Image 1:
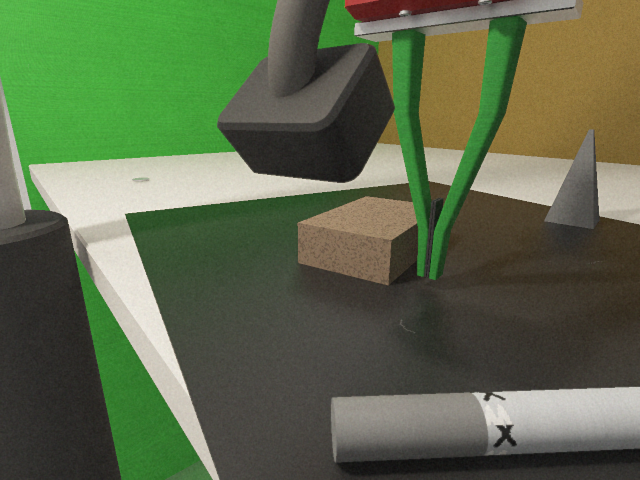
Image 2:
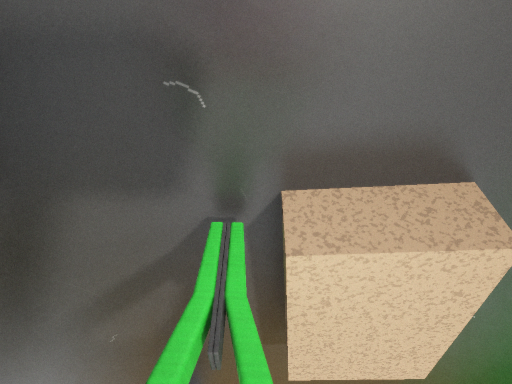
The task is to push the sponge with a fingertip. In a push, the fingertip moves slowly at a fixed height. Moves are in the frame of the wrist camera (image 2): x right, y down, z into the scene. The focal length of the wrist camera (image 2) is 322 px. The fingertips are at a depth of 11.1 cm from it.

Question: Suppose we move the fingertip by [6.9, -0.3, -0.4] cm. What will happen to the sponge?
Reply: It slides, and turns clockwise by about 45° (seen from above).

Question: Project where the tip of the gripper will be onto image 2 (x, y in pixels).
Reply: [434, 226]
